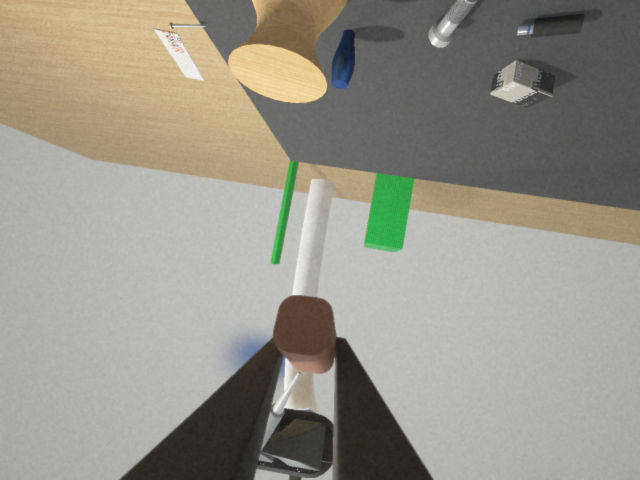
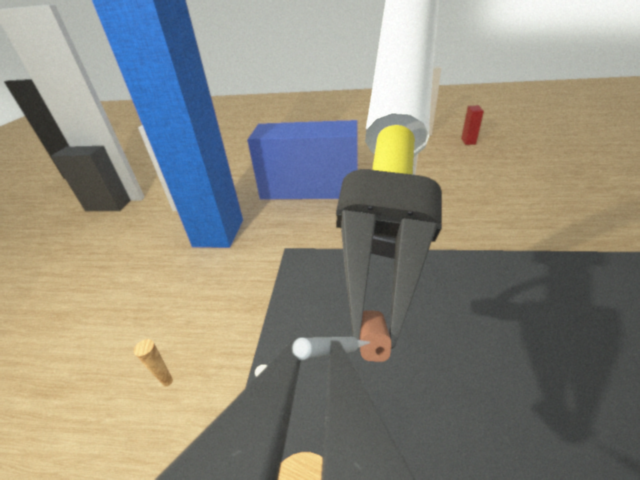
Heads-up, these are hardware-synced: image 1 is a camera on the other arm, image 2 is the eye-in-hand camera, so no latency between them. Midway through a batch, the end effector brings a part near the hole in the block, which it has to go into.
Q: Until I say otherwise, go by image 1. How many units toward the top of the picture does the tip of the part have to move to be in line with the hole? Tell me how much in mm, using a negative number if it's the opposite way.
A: 11
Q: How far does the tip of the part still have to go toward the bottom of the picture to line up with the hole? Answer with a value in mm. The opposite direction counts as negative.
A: -11
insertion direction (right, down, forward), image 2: [0.07, -0.22, 0.97]
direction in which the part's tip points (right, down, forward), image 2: [0.39, 0.25, 0.88]
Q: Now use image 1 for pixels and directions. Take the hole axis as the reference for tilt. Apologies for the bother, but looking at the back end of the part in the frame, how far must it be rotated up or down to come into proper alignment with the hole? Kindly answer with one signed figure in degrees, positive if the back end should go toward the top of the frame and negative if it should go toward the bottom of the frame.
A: +21°
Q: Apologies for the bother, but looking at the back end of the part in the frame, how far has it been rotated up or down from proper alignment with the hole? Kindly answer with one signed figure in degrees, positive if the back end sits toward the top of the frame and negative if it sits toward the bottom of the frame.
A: -21°
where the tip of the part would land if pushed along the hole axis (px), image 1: (296, 368)
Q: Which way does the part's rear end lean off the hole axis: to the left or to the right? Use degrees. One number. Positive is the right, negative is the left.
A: -25
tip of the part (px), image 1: (299, 372)
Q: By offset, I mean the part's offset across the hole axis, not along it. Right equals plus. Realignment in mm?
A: 11 mm
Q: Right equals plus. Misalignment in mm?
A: -11 mm
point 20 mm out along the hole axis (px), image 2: (383, 367)
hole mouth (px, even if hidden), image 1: (321, 344)
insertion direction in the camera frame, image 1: [-0.08, -0.51, -0.85]
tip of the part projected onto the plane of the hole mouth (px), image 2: (367, 334)
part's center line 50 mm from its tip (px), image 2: (345, 344)
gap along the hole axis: 11 mm
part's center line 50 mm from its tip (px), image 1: (271, 419)
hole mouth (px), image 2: (380, 351)
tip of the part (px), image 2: (369, 342)
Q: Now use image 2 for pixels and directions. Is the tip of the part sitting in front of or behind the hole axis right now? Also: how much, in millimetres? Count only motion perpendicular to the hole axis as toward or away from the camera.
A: in front, 14 mm
